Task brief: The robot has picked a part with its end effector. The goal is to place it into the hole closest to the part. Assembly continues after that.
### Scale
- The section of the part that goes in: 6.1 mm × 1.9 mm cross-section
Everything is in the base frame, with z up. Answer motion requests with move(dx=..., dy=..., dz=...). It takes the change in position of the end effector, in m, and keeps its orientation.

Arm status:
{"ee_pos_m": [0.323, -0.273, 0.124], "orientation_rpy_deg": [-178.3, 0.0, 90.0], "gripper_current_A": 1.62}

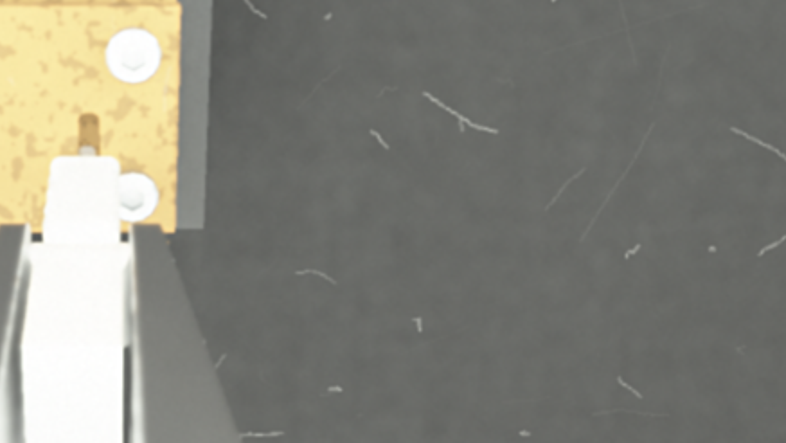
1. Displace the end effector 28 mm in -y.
move(dx=0.000, dy=-0.028, dz=0.000)
